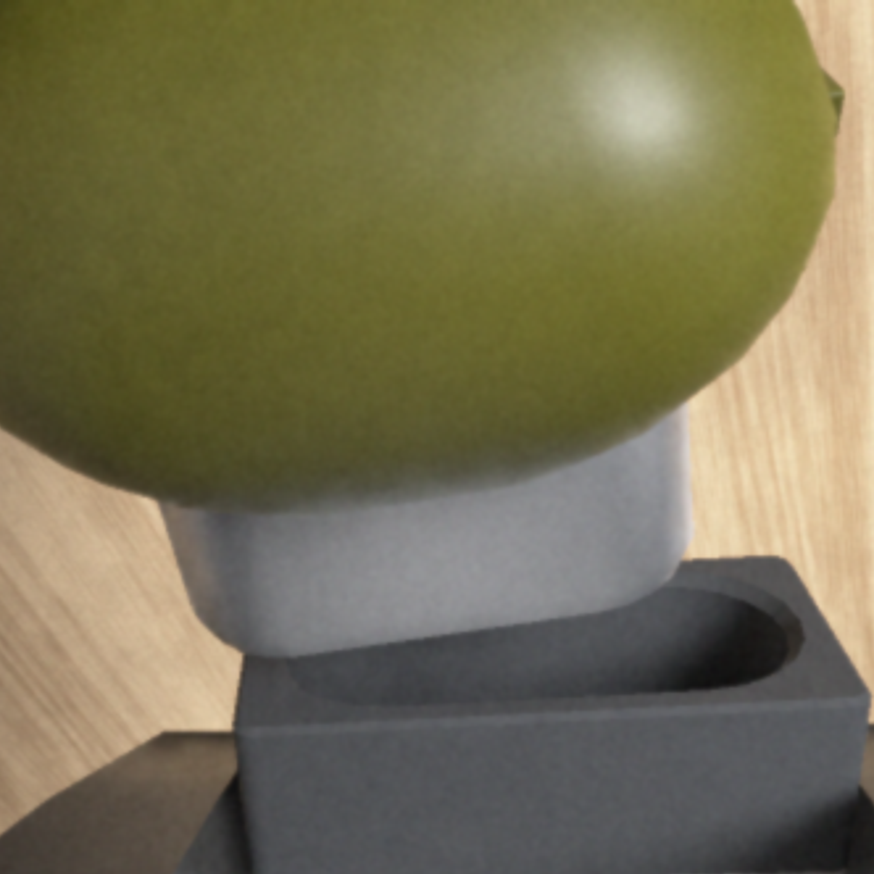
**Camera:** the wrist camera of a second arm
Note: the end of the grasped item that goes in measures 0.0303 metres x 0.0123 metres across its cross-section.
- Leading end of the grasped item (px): (440,575)
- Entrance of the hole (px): (535,633)
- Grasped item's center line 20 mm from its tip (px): (384,263)
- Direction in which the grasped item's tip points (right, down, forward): [0.17, 0.79, 0.59]
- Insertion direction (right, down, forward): [0.05, 0.87, 0.48]
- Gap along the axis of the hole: 5.4 mm
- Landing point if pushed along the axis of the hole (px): (443,652)
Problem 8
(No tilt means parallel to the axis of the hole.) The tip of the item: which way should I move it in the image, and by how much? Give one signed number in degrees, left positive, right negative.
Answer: 6°
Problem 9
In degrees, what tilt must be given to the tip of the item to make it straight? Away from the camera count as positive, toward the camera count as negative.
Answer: -8°
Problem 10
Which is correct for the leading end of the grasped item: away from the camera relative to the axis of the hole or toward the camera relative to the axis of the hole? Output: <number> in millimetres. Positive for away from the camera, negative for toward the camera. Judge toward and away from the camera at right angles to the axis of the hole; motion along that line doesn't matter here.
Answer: -2.3
